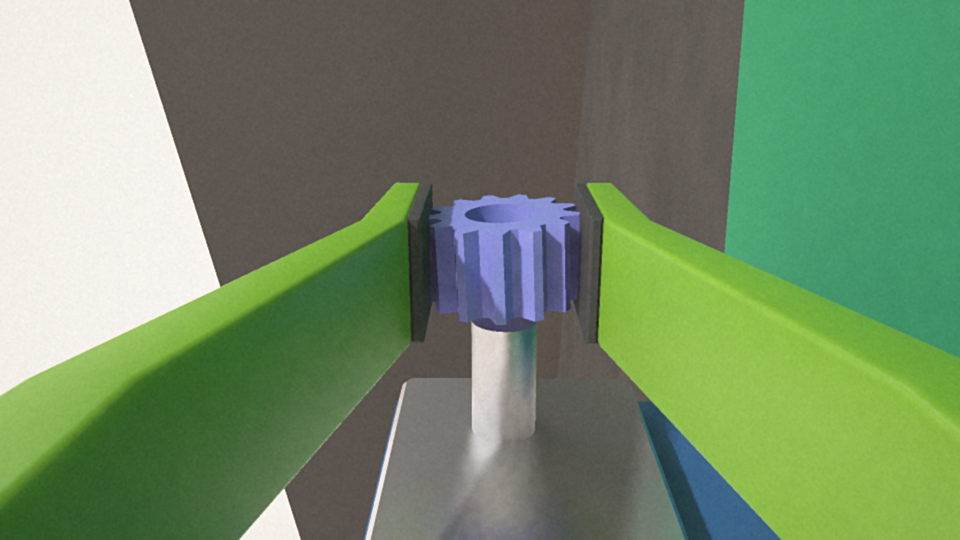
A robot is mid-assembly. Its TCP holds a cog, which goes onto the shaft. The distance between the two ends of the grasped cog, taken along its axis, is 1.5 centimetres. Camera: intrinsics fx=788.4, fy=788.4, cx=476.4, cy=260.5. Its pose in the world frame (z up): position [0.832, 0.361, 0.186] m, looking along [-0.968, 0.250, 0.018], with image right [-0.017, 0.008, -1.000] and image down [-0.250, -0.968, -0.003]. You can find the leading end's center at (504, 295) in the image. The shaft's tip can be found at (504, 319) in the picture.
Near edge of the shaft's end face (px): (504, 332)
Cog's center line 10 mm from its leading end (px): (502, 240)
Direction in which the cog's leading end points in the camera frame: [0.05, 0.95, 0.31]
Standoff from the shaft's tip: 5 mm
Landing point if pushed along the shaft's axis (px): (504, 319)
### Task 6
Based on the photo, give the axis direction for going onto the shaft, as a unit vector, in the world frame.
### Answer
[-0.53, -0.85, 0.00]
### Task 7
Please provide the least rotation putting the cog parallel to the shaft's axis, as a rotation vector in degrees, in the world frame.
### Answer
[-2, 1, 1]
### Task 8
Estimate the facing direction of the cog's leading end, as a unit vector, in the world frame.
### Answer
[-0.54, -0.84, -0.04]
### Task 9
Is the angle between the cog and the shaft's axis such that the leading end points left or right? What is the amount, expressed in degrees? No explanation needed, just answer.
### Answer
Right, 2°
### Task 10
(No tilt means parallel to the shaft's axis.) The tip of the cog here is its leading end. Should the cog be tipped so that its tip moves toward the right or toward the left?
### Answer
Its tip should move toward the left.
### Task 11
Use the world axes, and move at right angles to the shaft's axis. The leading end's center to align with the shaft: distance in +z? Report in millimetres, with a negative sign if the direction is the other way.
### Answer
0
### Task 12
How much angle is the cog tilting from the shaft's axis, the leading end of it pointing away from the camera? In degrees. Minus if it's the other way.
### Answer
1
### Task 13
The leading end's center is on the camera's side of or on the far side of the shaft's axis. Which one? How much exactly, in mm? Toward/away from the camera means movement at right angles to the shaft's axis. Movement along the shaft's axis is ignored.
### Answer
0 mm
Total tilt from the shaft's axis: 3°
